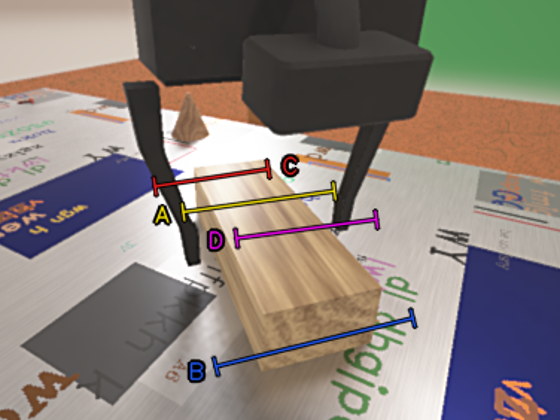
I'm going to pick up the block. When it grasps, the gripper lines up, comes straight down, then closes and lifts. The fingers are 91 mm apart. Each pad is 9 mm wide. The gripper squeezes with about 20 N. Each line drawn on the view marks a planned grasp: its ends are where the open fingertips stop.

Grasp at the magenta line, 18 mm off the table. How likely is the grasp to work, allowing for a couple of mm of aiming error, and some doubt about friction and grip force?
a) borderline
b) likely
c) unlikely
c
